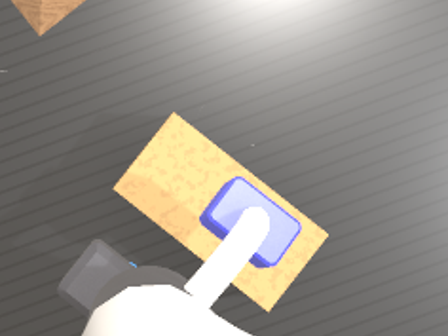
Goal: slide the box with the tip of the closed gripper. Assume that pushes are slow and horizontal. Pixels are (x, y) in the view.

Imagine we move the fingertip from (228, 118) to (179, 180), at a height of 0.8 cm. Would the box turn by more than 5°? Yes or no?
Yes
